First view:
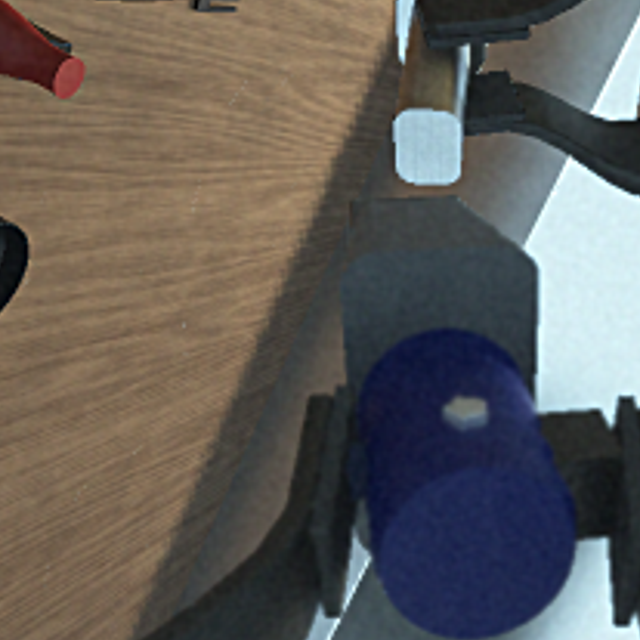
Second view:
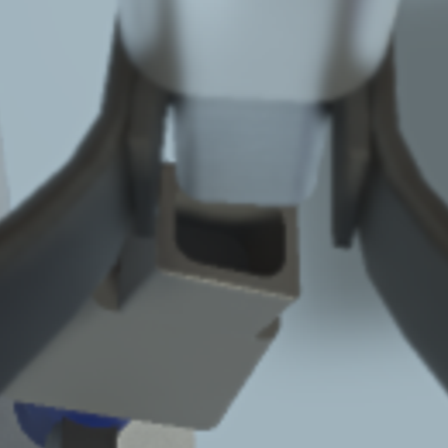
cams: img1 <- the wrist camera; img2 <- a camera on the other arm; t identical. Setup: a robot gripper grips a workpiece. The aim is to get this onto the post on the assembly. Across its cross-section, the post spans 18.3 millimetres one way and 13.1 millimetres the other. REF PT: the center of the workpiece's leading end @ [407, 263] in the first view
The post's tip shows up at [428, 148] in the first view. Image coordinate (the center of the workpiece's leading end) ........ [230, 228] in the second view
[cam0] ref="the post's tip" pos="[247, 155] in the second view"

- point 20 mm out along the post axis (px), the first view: [420, 216]
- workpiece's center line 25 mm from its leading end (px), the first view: [421, 322]
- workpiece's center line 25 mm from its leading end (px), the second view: [171, 291]
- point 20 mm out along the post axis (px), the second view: [244, 205]
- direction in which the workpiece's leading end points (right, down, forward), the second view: [0.41, -0.59, -0.69]
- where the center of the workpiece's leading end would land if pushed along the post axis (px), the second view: [232, 146]
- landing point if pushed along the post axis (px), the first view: [422, 140]
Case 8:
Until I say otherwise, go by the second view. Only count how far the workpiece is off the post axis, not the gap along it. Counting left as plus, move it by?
-2 mm
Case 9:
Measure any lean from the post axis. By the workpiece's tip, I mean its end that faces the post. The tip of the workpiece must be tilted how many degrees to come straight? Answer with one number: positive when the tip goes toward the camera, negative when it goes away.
+10.8°
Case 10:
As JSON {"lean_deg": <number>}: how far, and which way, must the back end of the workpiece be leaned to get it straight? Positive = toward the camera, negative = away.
{"lean_deg": -10.8}
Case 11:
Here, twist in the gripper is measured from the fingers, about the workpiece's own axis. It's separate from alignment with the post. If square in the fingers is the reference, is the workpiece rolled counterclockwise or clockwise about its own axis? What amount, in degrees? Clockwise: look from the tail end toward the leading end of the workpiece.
1.6 deg counterclockwise
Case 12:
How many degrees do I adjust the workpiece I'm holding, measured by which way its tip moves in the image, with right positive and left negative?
-23.3°
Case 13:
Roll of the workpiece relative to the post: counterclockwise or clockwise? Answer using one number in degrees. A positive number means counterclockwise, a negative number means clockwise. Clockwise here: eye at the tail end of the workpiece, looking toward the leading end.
-0.4
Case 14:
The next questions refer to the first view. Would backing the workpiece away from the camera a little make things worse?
No
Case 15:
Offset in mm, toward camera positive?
2 mm
